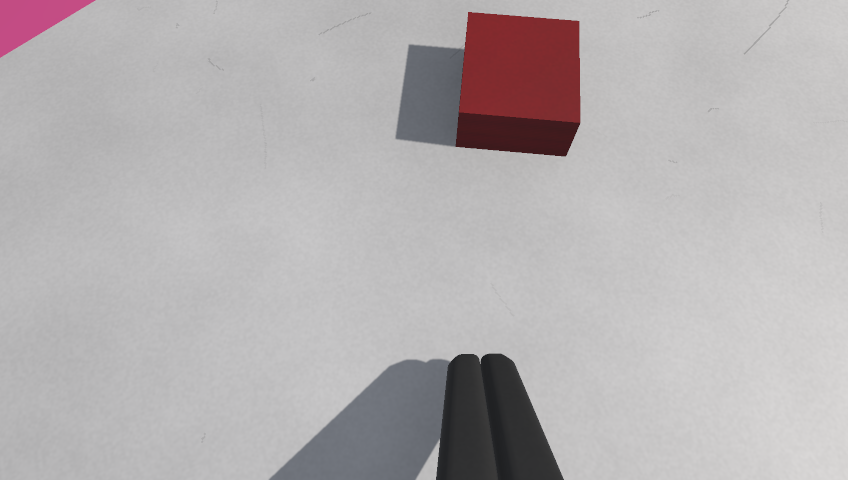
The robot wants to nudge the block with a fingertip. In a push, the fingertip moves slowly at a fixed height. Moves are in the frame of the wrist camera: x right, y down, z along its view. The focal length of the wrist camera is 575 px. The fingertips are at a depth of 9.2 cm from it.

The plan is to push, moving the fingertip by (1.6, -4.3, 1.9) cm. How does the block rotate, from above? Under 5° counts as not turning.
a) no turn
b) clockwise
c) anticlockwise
c
